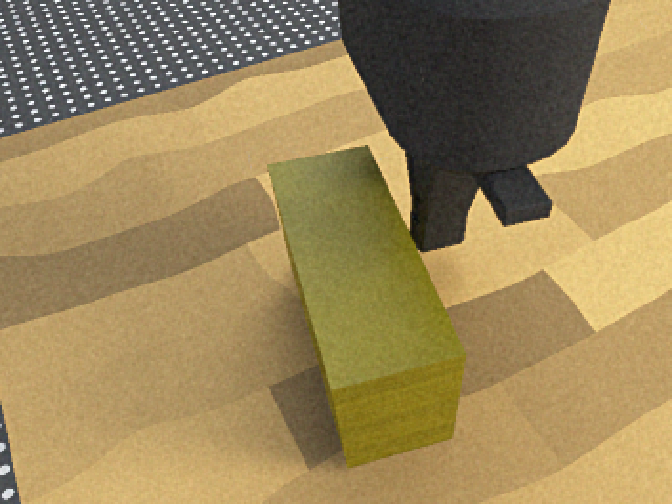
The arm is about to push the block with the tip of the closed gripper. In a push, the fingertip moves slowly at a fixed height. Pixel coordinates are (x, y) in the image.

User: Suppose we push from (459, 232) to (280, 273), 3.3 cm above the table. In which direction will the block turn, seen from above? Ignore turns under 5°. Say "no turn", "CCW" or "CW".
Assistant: CCW

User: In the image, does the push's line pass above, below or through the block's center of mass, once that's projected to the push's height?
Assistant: Above it

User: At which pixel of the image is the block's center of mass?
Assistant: (358, 299)

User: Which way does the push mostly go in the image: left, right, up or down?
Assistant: left
